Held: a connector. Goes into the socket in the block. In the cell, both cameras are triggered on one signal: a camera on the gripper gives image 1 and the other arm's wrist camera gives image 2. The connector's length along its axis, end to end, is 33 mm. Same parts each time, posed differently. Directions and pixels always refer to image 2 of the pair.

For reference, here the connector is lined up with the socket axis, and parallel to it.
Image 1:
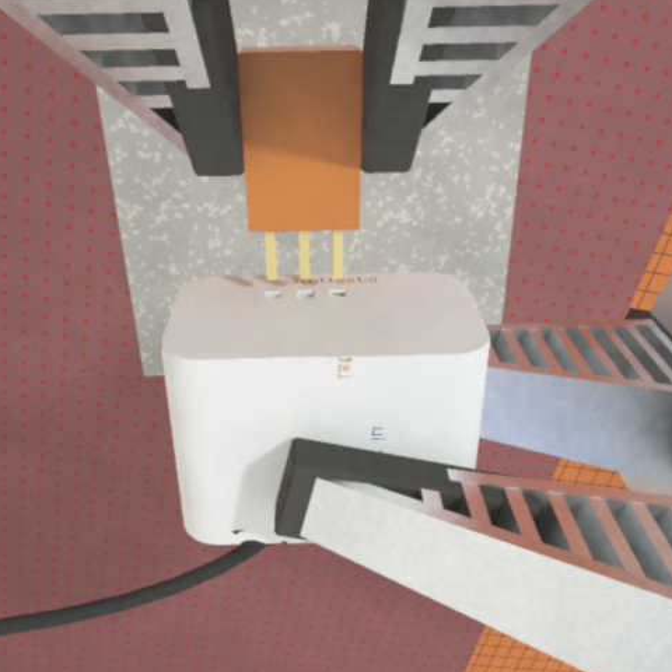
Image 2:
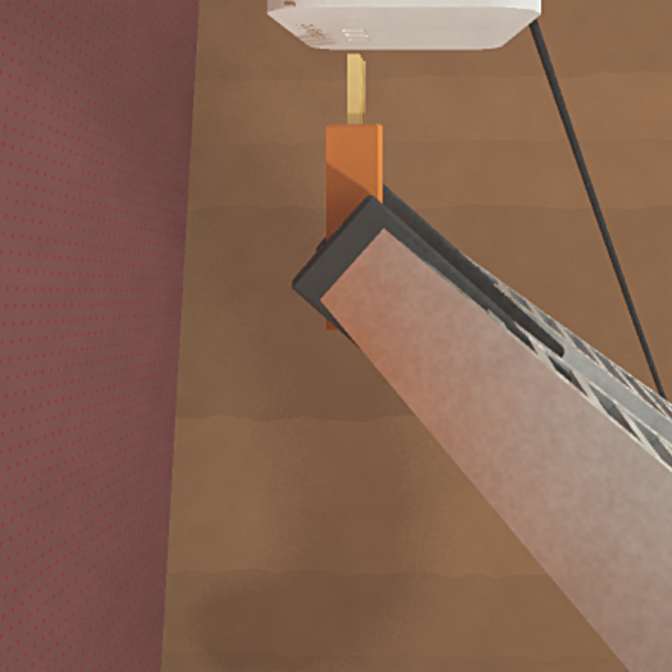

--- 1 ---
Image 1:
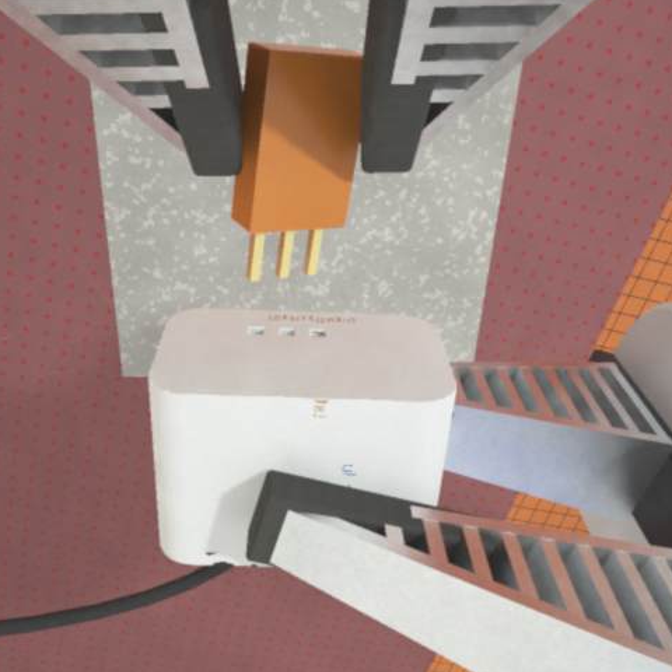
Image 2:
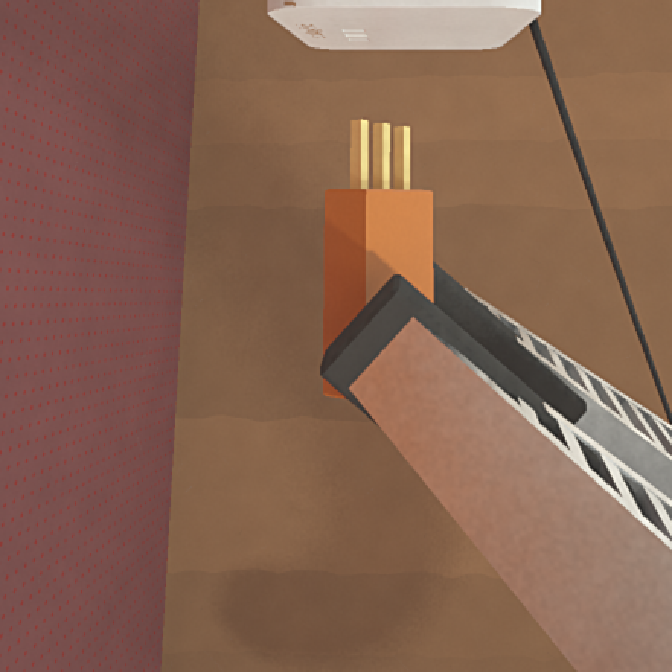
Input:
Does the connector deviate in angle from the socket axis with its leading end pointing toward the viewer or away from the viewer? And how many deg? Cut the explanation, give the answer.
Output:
6 deg away

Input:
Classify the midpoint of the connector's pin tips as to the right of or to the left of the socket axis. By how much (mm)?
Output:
3.2 mm right

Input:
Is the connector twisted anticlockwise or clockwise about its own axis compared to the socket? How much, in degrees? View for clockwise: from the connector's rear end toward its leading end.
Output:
31 deg anticlockwise
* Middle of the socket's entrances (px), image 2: (356,35)
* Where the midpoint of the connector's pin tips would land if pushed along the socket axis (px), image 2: (381,36)
